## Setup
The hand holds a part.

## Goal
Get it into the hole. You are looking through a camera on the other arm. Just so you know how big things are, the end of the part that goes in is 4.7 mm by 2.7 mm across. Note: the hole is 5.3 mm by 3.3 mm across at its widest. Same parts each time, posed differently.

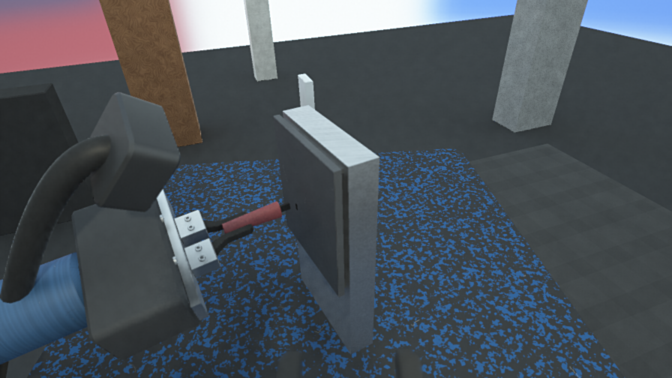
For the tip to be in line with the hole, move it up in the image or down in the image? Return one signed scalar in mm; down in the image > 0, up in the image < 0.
2.6
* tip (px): (289,205)
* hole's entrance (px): (296,206)
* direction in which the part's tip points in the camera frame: [0.87, -0.33, 0.37]
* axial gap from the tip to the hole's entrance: 5.9 mm

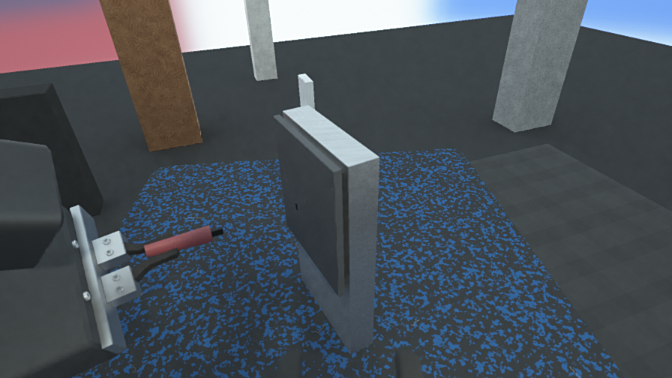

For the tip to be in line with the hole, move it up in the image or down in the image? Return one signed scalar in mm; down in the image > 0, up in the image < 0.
0.9
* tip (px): (222,230)
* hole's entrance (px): (296,206)
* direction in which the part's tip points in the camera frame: [0.88, -0.24, 0.41]
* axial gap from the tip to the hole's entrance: 54.7 mm

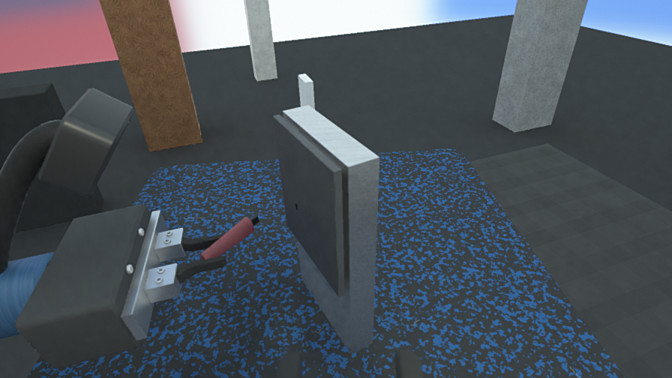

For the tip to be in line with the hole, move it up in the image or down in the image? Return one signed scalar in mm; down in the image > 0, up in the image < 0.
1.1
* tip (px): (257,218)
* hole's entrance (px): (296,206)
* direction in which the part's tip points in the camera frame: [0.57, -0.49, 0.66]
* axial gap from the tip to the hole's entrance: 29.5 mm

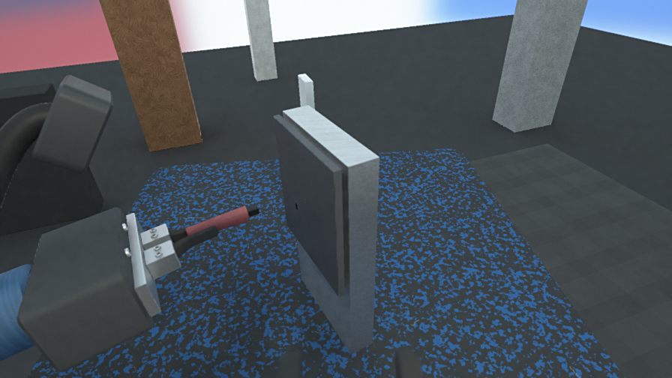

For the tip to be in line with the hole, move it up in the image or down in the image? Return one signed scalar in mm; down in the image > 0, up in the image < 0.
6.4
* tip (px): (258,209)
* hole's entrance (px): (296,206)
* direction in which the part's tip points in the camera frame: [0.89, -0.30, 0.34]
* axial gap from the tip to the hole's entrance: 28.3 mm

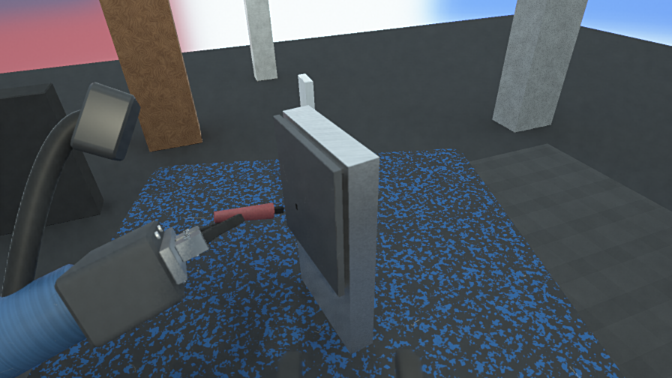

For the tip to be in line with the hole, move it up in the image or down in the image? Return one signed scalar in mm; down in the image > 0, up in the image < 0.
1.2
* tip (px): (283,209)
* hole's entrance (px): (296,206)
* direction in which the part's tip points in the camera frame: [0.91, -0.09, 0.42]
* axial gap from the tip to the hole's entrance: 10.1 mm

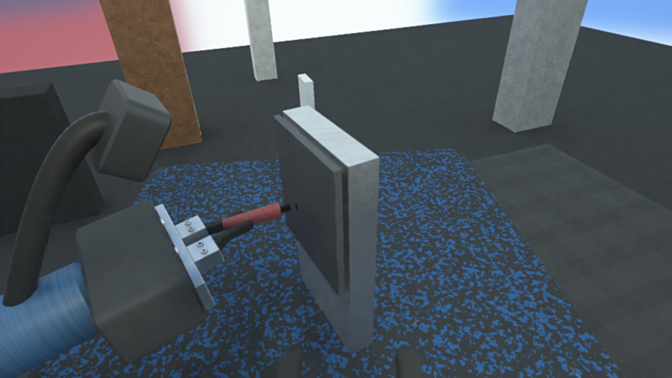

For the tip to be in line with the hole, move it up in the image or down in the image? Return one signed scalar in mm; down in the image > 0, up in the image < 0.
1.3
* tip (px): (289,207)
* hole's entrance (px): (296,206)
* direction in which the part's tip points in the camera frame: [0.92, -0.24, 0.31]
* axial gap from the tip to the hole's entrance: 5.1 mm

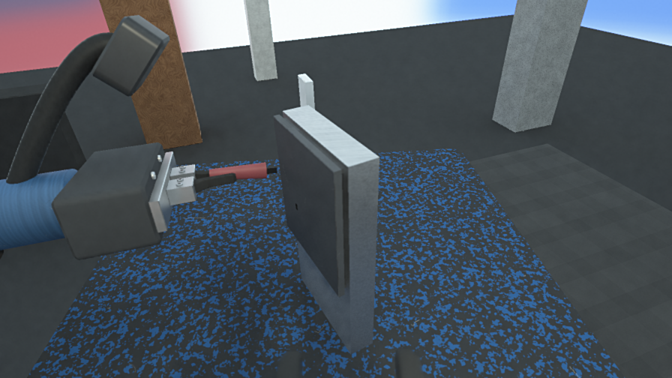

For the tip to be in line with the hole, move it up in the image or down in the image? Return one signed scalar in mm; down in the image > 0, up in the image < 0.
30.7
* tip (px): (276,169)
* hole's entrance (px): (296,206)
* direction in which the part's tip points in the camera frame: [0.96, -0.09, 0.26]
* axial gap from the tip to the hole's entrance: 3.0 mm

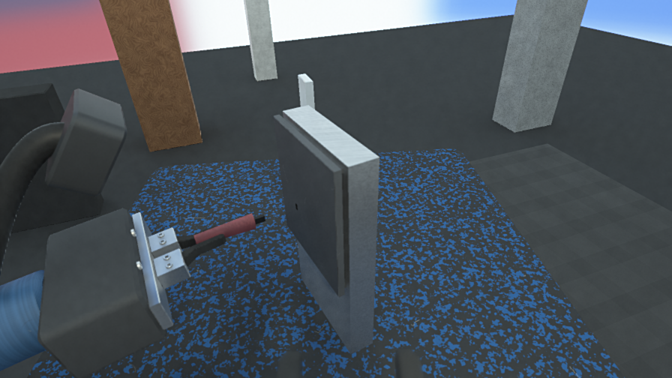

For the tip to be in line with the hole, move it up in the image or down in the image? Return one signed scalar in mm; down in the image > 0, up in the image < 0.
0.0
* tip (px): (264,217)
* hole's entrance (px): (296,206)
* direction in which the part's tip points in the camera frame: [0.87, -0.29, 0.39]
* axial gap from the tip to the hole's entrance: 24.9 mm
